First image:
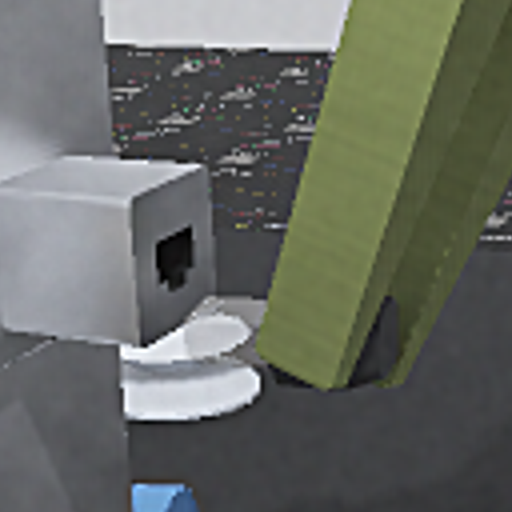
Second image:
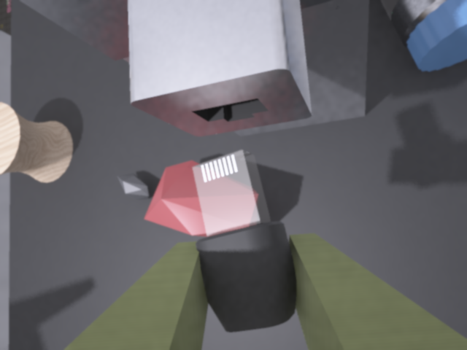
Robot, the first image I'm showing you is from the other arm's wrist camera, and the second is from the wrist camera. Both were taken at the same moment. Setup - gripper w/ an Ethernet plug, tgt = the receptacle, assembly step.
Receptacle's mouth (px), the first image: [175, 255]
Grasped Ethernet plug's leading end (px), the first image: [196, 327]
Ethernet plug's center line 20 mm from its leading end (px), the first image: [313, 334]
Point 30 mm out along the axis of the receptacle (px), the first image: [338, 271]
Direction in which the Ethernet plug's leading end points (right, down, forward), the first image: [-0.95, -0.08, 0.30]
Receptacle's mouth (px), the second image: [230, 111]
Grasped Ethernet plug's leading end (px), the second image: [223, 160]
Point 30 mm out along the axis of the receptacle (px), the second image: [243, 283]
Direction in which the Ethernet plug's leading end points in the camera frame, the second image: [-0.22, -0.95, 0.20]
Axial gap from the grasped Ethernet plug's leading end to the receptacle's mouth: 6.7 mm
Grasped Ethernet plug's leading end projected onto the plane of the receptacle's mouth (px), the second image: [221, 129]
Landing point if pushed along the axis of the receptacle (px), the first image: [161, 323]
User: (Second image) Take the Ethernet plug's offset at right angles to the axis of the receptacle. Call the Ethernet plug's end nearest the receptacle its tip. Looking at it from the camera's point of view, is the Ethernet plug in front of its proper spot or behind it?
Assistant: behind
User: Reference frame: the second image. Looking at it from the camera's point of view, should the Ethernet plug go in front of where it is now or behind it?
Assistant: front
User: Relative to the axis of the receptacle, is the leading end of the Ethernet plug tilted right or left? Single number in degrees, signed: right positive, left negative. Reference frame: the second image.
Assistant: -9.0
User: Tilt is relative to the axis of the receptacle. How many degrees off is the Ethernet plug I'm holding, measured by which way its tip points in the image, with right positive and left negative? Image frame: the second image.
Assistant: -9.0°
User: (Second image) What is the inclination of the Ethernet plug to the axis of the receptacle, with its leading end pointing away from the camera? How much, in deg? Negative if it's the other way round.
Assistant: 3.5
